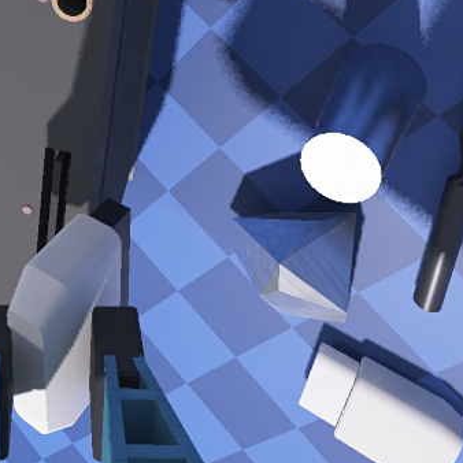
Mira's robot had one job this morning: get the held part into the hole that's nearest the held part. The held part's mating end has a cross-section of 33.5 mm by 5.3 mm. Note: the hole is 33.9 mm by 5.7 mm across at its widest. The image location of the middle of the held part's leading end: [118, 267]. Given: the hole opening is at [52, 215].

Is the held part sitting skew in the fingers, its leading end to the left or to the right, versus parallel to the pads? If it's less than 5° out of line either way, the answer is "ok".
right
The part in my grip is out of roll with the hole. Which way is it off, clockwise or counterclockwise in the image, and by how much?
Counterclockwise, by 4°.
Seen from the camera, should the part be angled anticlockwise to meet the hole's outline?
No
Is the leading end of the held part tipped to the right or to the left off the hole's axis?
right
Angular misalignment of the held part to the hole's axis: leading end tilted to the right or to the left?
right
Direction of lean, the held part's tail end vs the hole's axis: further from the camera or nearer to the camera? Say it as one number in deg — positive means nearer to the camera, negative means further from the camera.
-10
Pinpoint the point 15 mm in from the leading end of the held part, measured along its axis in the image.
[73, 320]
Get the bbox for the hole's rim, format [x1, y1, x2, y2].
[34, 146, 71, 278]
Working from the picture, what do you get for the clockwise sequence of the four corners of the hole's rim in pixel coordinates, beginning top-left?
[45, 146], [71, 152], [58, 278], [34, 272]
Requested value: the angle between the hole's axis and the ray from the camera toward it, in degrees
42
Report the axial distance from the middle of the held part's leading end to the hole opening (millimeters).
8.7
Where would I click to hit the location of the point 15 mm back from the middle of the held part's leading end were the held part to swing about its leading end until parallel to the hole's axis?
[103, 327]
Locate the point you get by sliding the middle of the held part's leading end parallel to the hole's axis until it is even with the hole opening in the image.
[125, 238]
